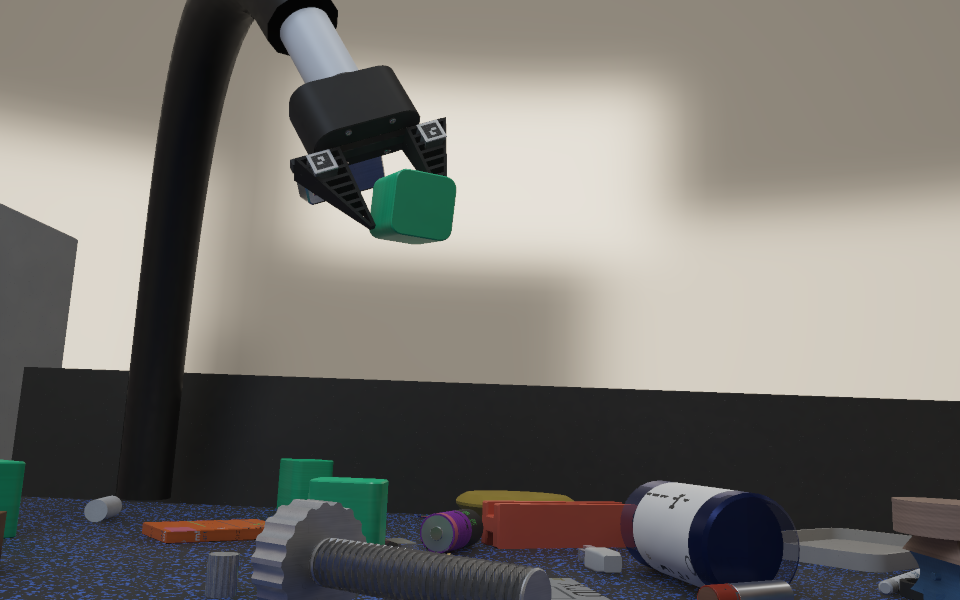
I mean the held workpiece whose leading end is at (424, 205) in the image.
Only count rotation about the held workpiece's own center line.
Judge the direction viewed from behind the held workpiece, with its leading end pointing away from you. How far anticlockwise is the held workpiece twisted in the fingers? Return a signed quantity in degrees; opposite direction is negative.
26.4
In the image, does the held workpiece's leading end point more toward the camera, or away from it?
Toward
